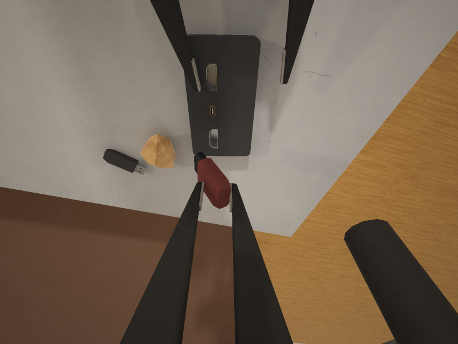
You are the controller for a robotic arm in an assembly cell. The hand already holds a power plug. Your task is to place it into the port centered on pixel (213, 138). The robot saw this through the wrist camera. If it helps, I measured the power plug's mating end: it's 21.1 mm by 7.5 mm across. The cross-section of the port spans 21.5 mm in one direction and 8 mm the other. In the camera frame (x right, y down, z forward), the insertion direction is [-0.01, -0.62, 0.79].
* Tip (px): (198,162)
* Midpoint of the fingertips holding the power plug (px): (216,184)
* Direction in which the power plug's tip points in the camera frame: [-0.50, -0.59, 0.64]
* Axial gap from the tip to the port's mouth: 42.1 mm
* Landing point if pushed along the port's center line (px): (202,139)

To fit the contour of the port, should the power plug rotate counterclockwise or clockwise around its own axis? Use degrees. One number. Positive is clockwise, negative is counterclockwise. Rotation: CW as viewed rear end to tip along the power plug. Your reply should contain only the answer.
-3

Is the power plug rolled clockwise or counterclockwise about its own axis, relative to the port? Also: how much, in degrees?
Clockwise, 3°

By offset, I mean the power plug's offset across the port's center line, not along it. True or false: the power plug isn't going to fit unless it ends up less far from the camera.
True

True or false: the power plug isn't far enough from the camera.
False

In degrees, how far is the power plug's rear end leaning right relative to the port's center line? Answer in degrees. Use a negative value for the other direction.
30

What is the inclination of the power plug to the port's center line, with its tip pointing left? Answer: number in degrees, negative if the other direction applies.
30
